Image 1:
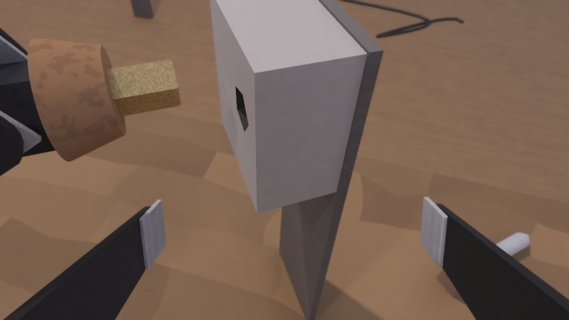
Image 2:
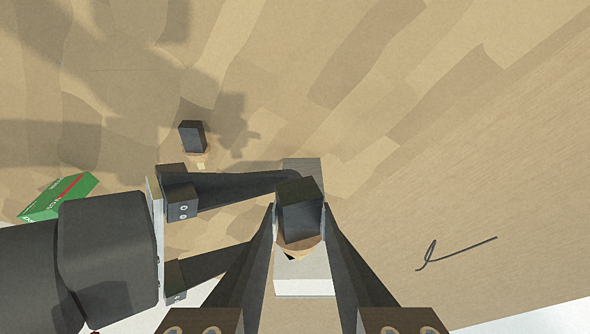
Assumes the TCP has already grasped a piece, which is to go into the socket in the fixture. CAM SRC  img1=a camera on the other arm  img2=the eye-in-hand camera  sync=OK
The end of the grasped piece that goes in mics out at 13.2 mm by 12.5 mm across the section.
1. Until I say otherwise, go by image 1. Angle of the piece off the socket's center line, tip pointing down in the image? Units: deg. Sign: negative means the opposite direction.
0
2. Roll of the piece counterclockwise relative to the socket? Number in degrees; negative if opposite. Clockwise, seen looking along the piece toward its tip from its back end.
18
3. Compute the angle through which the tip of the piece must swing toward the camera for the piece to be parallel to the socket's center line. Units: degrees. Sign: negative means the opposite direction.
0
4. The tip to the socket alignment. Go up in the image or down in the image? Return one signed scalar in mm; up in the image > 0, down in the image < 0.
-11
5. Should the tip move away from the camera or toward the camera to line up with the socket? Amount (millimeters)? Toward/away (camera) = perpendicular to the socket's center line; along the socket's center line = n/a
away, 2 mm
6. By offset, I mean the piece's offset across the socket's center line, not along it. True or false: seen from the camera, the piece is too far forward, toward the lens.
True
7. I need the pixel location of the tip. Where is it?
(175, 80)
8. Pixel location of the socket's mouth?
(241, 109)
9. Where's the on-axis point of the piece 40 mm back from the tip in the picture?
(15, 107)
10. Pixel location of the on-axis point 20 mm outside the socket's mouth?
(174, 122)
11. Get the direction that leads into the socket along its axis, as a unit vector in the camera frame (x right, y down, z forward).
[0.94, -0.22, 0.26]
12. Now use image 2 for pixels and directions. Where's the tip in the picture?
(299, 252)
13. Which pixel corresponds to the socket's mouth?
(292, 251)
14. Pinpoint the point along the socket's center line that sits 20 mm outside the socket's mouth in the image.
(291, 238)
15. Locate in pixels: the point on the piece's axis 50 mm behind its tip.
(298, 209)
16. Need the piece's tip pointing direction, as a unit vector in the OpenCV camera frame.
[0.02, 0.74, 0.68]
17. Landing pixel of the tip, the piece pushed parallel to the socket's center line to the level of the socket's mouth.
(299, 263)
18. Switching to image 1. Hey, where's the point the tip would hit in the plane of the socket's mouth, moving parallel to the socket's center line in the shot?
(235, 71)
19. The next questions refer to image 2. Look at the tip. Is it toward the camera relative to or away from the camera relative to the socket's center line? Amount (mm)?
toward, 10 mm
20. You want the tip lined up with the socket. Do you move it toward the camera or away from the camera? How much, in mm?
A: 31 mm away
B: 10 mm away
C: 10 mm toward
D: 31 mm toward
B
